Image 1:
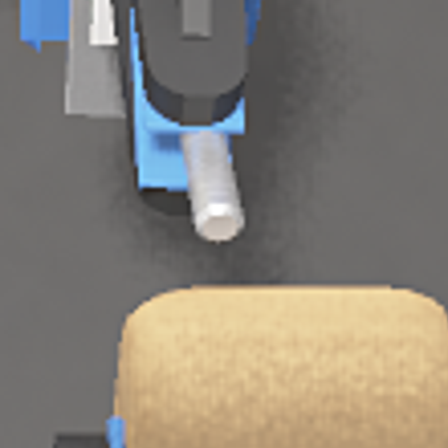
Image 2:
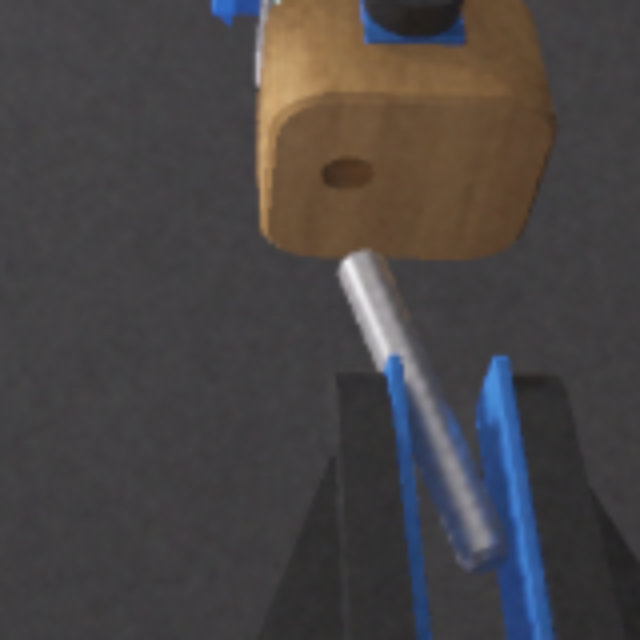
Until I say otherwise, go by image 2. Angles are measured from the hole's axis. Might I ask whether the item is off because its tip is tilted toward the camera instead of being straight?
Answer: Yes
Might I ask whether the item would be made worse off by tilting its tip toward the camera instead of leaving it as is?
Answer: Yes
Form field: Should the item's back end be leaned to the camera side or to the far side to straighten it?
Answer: The back end should be leaned 3° to the camera side.
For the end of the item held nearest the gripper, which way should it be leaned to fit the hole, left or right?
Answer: left
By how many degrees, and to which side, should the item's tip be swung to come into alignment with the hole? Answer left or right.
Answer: 16 degrees, right
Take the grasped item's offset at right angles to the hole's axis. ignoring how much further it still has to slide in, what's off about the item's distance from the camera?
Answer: it's too close
